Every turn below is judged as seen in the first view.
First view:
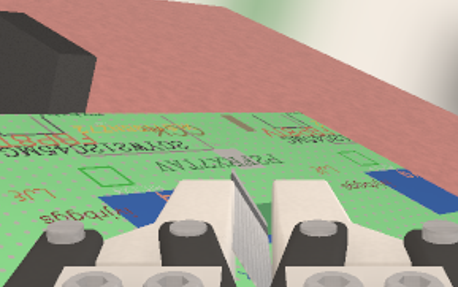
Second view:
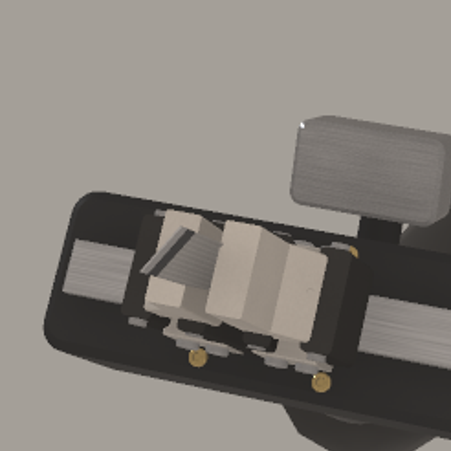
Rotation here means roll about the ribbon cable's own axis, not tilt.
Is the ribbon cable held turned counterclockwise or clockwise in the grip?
Counterclockwise

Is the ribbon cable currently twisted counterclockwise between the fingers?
Yes
